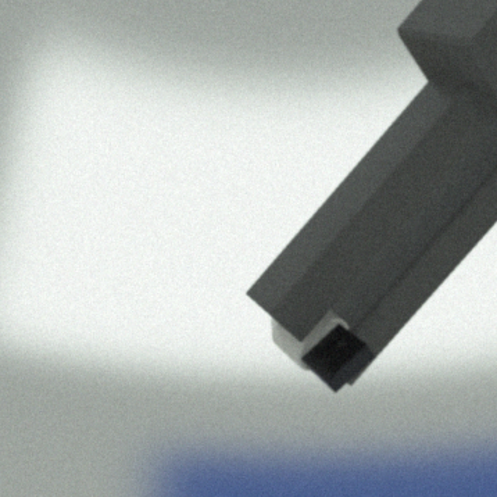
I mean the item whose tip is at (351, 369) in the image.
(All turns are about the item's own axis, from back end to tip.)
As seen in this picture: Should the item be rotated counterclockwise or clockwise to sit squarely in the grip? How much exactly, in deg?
counterclockwise, 8°
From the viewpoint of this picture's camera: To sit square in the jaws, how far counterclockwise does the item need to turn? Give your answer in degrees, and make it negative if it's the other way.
8
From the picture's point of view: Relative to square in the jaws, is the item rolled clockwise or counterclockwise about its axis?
clockwise
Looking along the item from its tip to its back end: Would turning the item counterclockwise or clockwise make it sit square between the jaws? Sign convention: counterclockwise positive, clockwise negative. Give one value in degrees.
8
